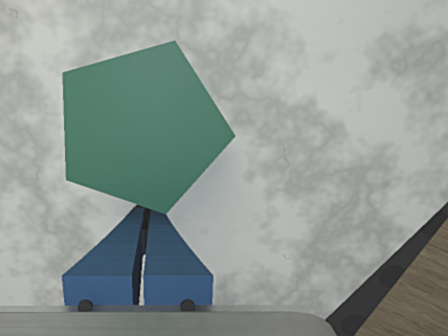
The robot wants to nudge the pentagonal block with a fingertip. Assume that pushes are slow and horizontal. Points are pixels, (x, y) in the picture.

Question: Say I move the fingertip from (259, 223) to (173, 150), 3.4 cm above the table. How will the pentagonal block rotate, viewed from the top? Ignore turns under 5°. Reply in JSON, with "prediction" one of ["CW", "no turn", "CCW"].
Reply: {"prediction": "no turn"}
